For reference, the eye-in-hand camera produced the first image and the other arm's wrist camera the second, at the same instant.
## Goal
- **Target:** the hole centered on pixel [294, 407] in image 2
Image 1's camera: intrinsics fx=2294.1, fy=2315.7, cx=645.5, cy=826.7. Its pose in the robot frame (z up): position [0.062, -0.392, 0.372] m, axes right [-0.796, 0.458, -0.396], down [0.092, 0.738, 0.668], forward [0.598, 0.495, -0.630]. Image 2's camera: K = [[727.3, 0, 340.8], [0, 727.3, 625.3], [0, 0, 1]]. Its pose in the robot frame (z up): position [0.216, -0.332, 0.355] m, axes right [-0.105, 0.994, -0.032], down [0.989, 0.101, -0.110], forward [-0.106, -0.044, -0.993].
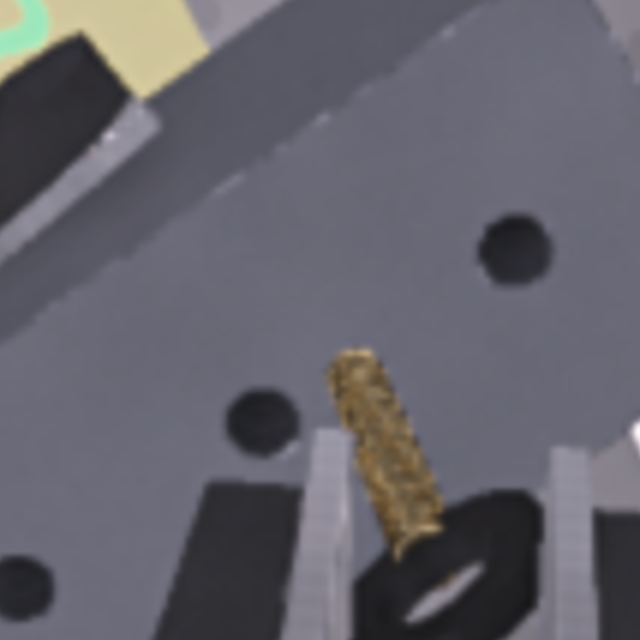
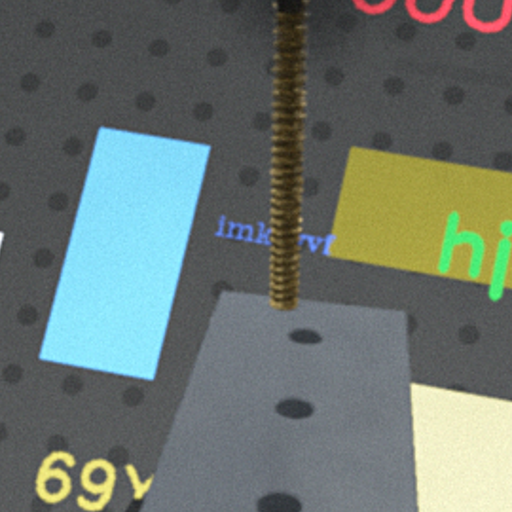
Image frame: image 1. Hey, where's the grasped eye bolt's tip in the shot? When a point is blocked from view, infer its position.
(355, 376)
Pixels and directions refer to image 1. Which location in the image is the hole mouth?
(263, 424)
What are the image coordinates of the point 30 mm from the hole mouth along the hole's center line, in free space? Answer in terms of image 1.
(294, 611)
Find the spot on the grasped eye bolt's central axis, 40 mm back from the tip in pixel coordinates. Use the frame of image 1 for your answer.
(455, 619)
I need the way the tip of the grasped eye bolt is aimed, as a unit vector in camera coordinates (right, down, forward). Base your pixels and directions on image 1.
[-0.24, -0.47, 0.85]
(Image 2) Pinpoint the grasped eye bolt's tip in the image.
(283, 305)
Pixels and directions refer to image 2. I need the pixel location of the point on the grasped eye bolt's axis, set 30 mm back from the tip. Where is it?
(291, 9)
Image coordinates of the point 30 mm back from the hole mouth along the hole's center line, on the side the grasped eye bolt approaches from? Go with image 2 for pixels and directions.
(309, 147)
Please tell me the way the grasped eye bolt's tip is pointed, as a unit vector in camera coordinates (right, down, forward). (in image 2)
[-0.08, 0.72, 0.68]
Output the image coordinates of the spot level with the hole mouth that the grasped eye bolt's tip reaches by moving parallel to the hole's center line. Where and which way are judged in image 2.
(280, 374)
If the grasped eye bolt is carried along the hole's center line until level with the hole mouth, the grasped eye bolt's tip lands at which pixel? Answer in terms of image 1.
(341, 326)
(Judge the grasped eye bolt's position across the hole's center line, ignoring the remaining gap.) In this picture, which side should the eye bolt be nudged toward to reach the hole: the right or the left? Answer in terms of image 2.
It should be nudged toward the right.
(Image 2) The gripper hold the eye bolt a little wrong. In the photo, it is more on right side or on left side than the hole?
Left side
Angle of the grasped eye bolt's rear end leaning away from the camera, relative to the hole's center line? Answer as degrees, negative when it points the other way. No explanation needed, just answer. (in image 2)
+3.0
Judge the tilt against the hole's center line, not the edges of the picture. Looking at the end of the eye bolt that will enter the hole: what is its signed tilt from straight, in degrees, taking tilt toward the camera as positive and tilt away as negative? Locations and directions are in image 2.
3.0°
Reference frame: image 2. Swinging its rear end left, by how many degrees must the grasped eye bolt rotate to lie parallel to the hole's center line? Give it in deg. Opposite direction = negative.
-0.8
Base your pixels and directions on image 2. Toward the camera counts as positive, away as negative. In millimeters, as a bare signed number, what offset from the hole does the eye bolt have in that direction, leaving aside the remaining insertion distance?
-8.7
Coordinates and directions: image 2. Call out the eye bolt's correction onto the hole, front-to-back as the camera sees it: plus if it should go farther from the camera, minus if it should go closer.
-8.7 mm
